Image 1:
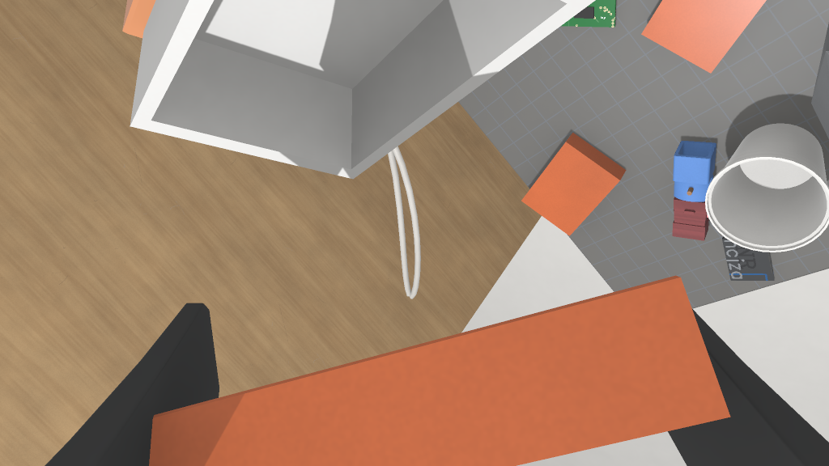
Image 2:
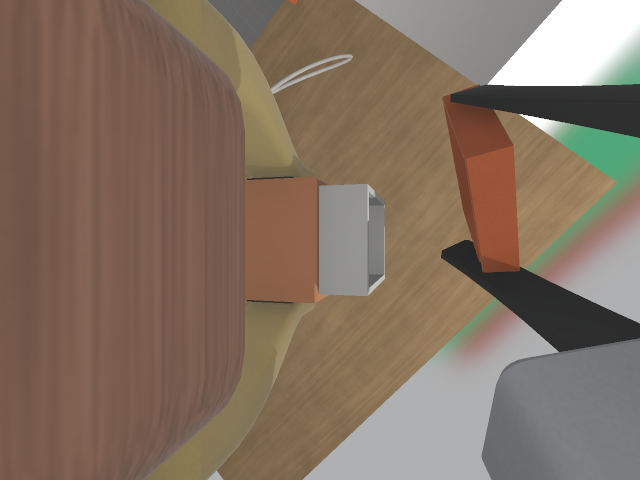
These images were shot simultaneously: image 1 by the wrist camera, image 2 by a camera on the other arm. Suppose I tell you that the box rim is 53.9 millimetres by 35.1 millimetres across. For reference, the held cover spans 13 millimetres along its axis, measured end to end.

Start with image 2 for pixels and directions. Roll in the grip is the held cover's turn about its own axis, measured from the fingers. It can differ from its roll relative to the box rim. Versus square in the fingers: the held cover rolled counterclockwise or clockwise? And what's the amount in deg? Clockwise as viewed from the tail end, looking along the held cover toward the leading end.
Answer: 14° counterclockwise
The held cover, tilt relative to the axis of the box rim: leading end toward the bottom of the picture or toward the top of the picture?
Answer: down
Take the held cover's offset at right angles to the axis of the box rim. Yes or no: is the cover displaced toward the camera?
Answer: No
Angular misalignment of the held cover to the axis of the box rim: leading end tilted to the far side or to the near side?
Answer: far side
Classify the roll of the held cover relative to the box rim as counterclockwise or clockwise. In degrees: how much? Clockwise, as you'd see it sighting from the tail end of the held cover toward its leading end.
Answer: 43° clockwise
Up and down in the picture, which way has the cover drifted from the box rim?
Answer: Up
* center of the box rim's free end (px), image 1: (330, 70)
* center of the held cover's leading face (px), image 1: (423, 355)
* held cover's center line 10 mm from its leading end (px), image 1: (442, 433)
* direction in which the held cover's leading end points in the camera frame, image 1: [-0.24, -0.94, 0.24]
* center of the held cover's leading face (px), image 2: (463, 190)
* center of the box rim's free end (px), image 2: (377, 239)
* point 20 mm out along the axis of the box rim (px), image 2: (432, 239)
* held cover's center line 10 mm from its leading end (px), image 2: (491, 183)
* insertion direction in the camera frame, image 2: [-0.96, 0.00, 0.27]
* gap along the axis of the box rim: 32 mm
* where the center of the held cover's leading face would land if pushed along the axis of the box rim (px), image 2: (380, 193)
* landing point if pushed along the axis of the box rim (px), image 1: (418, 138)
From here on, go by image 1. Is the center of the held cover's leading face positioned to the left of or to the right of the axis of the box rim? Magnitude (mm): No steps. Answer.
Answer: 12 mm right
